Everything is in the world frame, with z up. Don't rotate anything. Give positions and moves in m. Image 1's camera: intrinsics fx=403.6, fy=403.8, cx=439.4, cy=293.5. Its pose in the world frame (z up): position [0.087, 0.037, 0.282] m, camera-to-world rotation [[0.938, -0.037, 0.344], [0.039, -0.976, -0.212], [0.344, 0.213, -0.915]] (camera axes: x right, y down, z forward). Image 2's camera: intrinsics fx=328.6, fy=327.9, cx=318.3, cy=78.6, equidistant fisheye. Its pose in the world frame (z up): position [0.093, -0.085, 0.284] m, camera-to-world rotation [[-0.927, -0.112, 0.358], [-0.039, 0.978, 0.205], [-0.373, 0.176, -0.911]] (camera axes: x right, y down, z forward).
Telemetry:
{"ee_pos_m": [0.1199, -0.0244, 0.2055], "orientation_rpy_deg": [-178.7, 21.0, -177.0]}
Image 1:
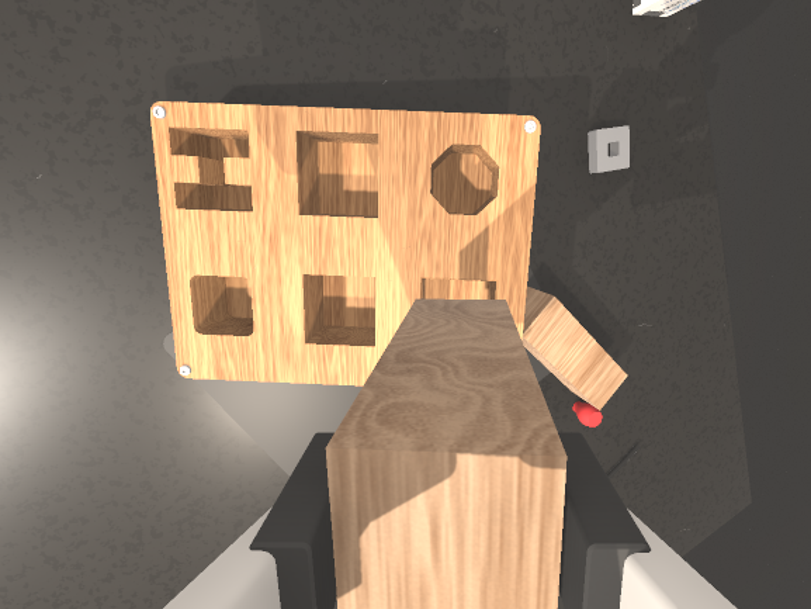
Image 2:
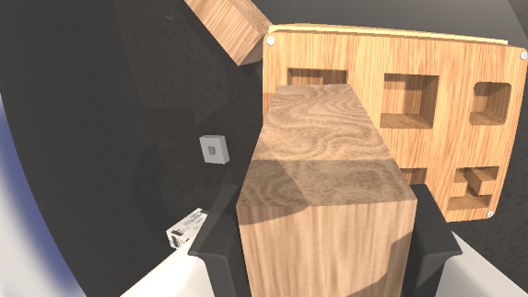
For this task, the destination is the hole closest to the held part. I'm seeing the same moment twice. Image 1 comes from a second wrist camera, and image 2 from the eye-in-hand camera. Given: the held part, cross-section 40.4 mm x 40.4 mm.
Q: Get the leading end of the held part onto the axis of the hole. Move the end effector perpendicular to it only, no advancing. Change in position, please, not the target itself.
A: [0.0000, 0.0001, 0.0000]

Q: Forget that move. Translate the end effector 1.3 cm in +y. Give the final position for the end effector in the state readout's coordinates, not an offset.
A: [0.1199, -0.0114, 0.2055]
